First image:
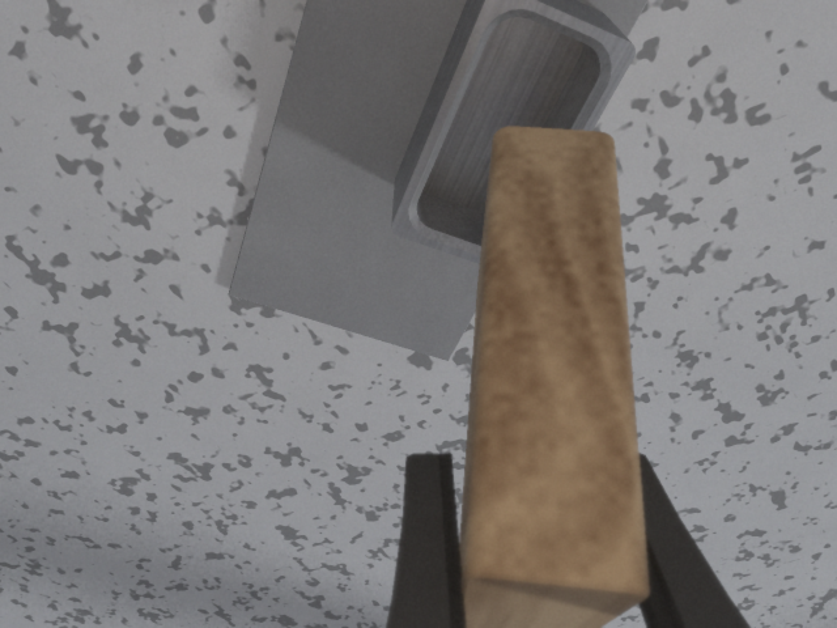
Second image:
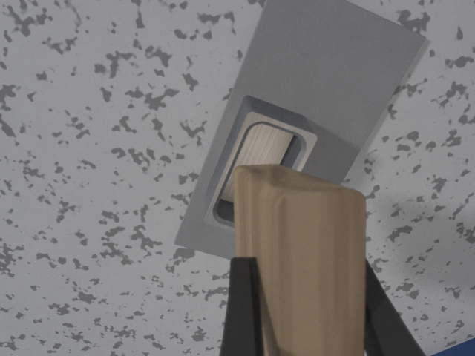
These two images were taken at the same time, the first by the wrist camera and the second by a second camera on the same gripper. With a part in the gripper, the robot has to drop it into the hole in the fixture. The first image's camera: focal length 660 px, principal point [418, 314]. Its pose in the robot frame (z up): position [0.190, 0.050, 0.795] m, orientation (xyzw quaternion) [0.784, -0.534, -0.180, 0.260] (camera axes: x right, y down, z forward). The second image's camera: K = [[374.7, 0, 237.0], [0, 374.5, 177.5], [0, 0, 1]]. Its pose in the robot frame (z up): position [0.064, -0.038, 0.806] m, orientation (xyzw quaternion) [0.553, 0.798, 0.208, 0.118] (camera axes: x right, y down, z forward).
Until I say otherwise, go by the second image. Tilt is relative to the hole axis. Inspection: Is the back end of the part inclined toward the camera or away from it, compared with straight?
The back end is inclined 19° toward the camera.
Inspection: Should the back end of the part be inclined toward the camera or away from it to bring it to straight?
The back end should be inclined 19° away from the camera.
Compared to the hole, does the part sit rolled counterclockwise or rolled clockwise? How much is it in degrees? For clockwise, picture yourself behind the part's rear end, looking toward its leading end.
21 degrees counterclockwise
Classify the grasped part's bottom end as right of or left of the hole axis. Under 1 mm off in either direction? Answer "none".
Left
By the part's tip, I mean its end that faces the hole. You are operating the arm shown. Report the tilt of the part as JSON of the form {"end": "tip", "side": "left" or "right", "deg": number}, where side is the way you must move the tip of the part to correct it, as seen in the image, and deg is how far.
{"end": "tip", "side": "right", "deg": 9}
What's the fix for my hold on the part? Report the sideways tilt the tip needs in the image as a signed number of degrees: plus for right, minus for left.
9°
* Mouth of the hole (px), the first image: [503, 148]
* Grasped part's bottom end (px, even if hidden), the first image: [535, 224]
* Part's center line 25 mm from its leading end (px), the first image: [534, 334]
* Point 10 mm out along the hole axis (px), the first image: [507, 165]
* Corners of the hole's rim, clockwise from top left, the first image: [502, 9], [613, 57], [503, 257], [409, 224]
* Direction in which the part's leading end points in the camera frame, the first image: [0.10, -0.84, 0.53]
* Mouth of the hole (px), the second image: [257, 181]
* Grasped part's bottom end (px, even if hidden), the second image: [259, 224]
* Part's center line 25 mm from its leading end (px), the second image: [273, 242]
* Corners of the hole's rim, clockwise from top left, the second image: [253, 121], [307, 140], [261, 232], [212, 218]
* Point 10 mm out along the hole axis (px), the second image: [259, 191]
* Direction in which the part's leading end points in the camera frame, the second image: [-0.14, -0.12, 0.98]
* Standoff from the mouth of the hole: 37 mm
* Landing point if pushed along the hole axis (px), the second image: [252, 181]
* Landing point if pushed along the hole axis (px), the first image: [514, 148]
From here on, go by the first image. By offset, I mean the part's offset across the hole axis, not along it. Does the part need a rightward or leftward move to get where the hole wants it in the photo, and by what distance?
Leftward, 3 mm
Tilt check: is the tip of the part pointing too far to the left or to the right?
right
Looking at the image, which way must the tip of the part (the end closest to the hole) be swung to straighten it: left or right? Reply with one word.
left
